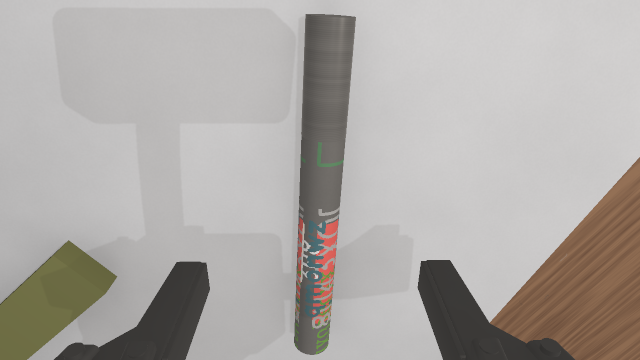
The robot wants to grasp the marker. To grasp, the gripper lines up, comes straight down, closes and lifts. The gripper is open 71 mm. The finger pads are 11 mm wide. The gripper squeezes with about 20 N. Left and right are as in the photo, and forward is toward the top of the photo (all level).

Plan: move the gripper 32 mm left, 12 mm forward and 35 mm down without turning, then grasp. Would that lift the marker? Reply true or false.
false

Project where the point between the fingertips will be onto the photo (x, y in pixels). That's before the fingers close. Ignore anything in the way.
(235, 195)

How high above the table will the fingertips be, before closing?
1 mm

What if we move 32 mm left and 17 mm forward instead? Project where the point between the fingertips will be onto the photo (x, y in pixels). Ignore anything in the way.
(215, 233)

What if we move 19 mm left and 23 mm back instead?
(263, 327)

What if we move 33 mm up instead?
(314, 355)

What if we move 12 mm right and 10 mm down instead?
(347, 256)
